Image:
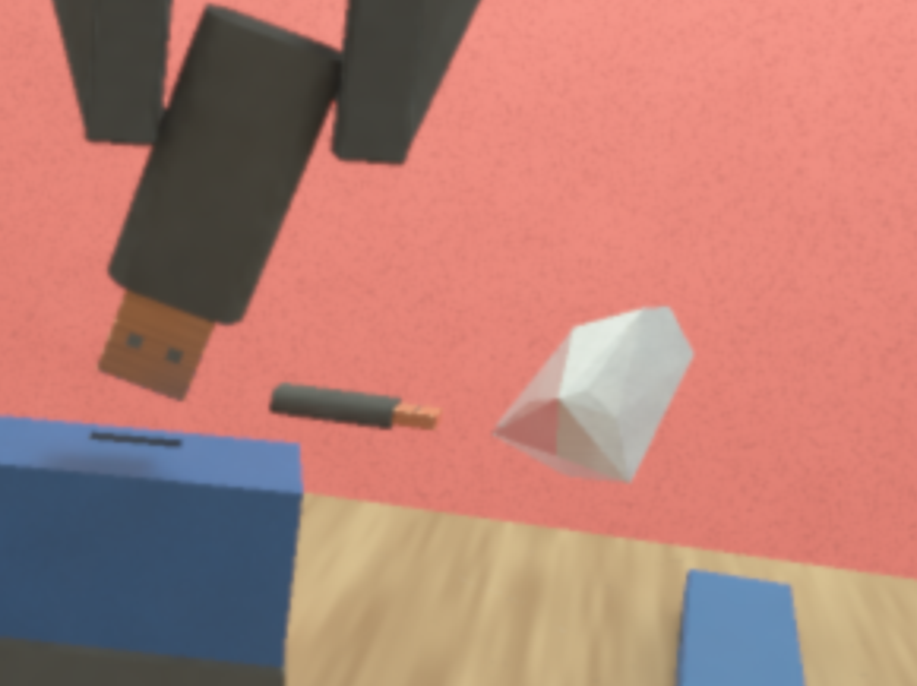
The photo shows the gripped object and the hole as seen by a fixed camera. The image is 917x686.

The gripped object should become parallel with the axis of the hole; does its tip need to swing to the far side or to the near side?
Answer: Near side
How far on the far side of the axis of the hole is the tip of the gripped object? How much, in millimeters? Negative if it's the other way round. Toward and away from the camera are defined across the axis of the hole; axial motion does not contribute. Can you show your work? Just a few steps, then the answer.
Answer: Tip at (141, 380), hole at (136, 439)
Gap along the axis ≈ 9.4 mm
Pushed straight in, it lands at (135, 452)
Its miss has a component of 12.8 px to the near side
Scale that way ≈ 1.64 px/mm
Offset = 12.8 / 1.64 = 7.8 mm
Answer: -7.8
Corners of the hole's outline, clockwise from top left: (91, 431), (183, 440), (181, 448), (88, 439)
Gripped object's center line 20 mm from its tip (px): (196, 239)
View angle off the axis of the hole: 78 degrees
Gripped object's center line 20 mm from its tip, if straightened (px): (155, 223)
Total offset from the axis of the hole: 7.8 mm
